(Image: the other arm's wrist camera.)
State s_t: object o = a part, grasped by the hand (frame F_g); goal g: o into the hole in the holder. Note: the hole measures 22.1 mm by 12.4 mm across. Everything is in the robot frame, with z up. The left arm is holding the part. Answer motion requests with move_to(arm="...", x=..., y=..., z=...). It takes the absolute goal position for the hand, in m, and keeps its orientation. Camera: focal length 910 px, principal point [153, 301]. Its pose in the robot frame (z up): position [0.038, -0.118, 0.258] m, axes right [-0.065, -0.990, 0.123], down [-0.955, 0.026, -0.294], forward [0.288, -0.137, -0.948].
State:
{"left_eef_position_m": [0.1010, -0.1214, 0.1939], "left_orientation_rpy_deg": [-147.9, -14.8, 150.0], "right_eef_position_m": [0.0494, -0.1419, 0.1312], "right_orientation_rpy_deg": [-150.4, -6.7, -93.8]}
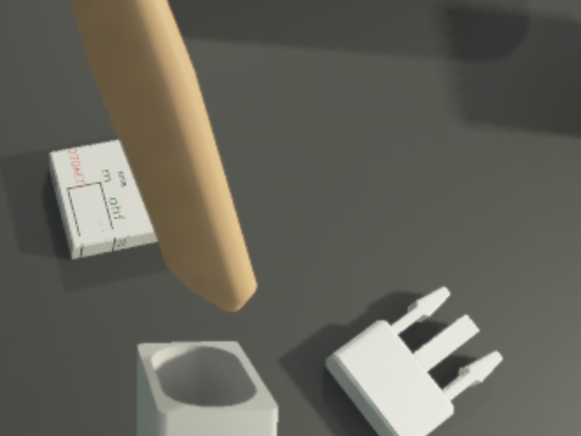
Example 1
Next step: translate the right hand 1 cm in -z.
move_to(arm="right", x=0.0494, y=-0.1419, z=0.1212)
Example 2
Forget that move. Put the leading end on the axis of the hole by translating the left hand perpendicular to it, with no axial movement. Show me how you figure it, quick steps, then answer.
Now at [0.1010, -0.1214, 0.1939]
Move by [-0.0009, 0.0020, 0.0013]
x: 0.1010 - 0.0009 = 0.1001
y: -0.1214 + 0.0020 = -0.1194
z: 0.1939 + 0.0013 = 0.1952
Final answer: move_to(arm="left", x=0.1001, y=-0.1194, z=0.1952)
